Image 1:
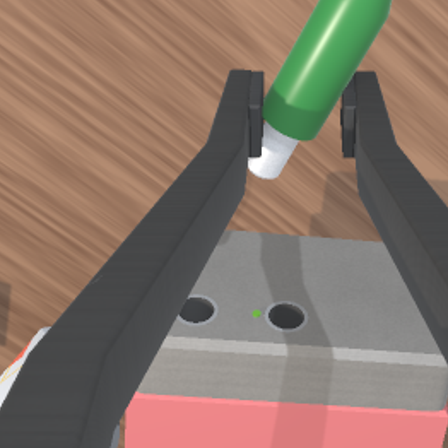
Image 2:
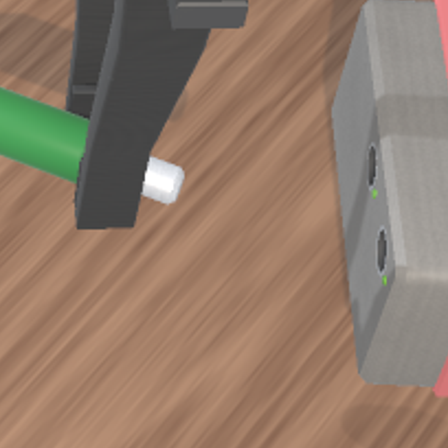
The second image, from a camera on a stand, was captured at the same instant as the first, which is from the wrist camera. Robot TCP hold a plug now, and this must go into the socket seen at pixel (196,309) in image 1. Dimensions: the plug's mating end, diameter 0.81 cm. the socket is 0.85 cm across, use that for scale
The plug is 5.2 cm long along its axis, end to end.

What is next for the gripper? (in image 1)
Tilt the plug's back end 20.2 degrees left, pivoting on its tip. Move the plug 11.2 mm left and 2.4 mm to the far side. Then guide it straight in.
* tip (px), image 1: (260, 169)
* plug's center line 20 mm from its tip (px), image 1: (302, 97)
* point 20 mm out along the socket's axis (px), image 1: (201, 241)
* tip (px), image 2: (179, 187)
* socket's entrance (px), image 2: (381, 250)
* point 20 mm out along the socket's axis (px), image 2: (285, 245)
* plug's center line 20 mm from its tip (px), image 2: (89, 154)
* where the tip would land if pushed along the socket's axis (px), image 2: (378, 199)
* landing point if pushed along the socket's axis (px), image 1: (243, 319)
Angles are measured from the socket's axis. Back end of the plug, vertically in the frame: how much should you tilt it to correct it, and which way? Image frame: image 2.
17.1°, down
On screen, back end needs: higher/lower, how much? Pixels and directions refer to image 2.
Lower, 17.1°
